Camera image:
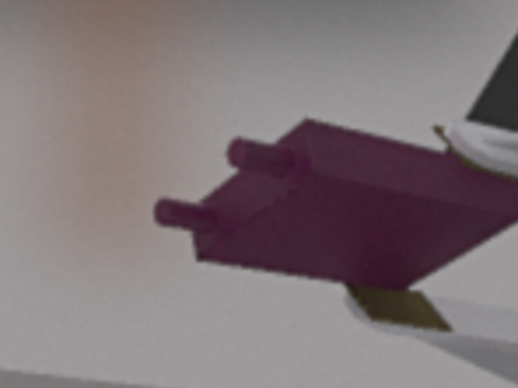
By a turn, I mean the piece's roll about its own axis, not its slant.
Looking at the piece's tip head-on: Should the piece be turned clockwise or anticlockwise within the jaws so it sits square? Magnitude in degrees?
29° anticlockwise
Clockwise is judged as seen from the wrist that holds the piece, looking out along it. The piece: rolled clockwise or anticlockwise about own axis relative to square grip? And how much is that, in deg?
29° anticlockwise
